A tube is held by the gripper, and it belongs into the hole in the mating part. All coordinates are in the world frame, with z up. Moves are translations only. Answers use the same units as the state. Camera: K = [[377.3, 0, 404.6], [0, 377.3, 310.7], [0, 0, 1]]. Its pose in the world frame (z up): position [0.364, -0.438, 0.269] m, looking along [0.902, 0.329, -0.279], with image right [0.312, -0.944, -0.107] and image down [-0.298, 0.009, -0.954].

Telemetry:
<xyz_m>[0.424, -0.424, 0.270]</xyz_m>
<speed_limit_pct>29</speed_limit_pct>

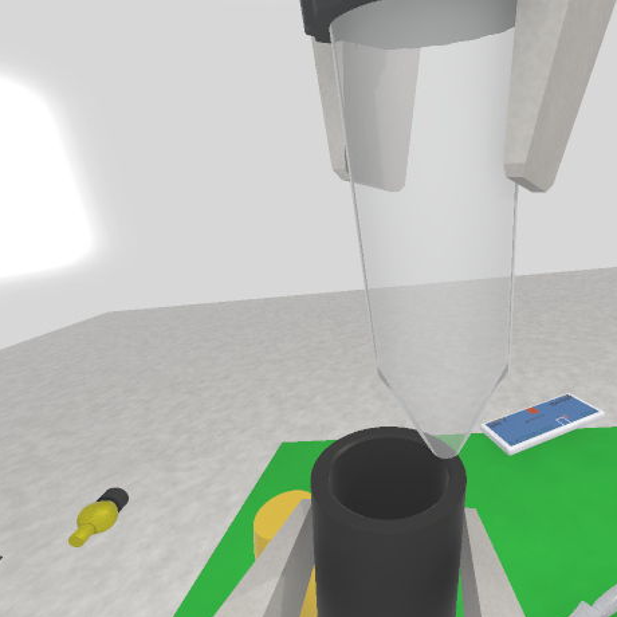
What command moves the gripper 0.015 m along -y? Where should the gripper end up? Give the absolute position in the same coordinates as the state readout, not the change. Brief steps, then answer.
Now at [0.424, -0.424, 0.270]
Move by [0.000, -0.015, 0.000]
x: 0.424 + 0.000 = 0.424
y: -0.424 - 0.015 = -0.439
z: 0.270 + 0.000 = 0.270
Final answer: [0.424, -0.439, 0.270]
